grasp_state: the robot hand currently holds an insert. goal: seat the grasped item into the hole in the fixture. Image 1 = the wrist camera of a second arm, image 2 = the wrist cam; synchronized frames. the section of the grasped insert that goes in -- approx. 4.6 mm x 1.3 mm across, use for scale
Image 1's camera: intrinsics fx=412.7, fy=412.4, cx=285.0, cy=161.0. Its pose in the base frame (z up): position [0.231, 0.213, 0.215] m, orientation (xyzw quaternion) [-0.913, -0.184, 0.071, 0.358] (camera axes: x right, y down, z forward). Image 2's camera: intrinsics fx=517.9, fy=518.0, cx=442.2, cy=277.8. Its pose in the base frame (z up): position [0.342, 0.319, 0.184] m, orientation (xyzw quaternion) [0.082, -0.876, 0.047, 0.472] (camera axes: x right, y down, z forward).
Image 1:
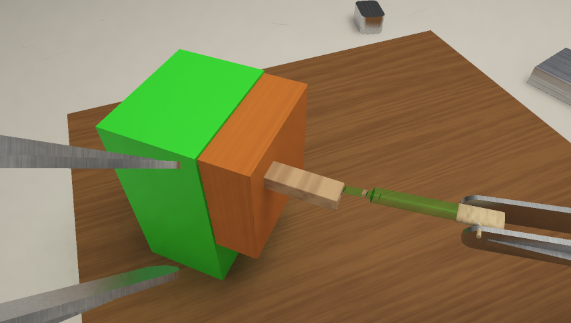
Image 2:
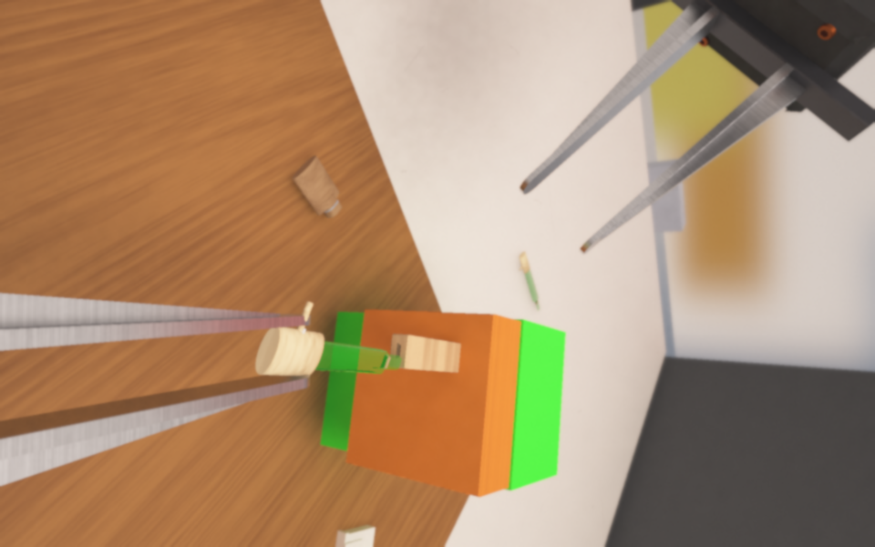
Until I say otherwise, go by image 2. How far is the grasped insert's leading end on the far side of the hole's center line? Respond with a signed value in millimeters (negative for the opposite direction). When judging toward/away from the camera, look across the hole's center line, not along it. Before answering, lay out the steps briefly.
Image 2: leading end at (398, 363), hole at (398, 350)
Image 1: leading end at (344, 188), hole at (340, 197)
Let g be the gap along the axis, d the offset away from image 2's camera, and s the offset downward in image 2
s ≈ 3.9 mm
In image 2 it looks -0.6 mm out along the axis: 0.61 g + 0.79 d - 0.02 s = -0.6
In image 1 it looks 0.7 mm out along the axis: 0.99 g + 0.09 d + 0.07 s = 0.7
Solving: g = 0.5 mm, d = -1.1 mm
Answer: -1.1
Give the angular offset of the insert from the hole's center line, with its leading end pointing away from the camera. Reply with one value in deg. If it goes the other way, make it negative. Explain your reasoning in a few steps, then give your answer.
If it were straight, the insert would be seen about 38° from end-on
It's seen about 28° from end-on
Its rear end leans 38 - 28 = 10° nearer to the camera, so its leading end points further from the camera
Answer: 10
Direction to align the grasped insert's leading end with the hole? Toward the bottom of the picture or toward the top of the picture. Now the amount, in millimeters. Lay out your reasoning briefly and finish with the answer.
Leading end at (398, 363), hole at (398, 350)
Gap along the axis ≈ 0.6 mm
Pushed straight in, it lands at (399, 363)
Its miss has a component of 12.5 px toward the bottom of the picture
Scale that way ≈ 3.23 px/mm
Offset = 12.5 / 3.23 = 3.9 mm
Answer: 3.9 mm up
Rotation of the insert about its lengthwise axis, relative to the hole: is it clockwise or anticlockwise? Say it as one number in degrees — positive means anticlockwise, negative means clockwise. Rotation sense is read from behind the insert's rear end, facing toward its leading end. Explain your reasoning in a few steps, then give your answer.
Across its leading end, its midline runs from (396, 370) to (401, 356)
Matched to the hole, that would run from (397, 370) to (399, 356)
So it's rolled about 15° clockwise
Answer: -15
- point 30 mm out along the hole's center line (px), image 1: (414, 221)
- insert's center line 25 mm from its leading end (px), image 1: (406, 201)
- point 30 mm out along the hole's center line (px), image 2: (329, 342)
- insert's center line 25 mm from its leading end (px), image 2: (355, 358)
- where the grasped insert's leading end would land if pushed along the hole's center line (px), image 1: (343, 188)
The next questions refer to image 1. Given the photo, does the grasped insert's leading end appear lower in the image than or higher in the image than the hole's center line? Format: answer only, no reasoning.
higher
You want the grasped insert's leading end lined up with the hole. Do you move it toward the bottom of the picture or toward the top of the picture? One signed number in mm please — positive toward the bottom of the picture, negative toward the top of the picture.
3.7
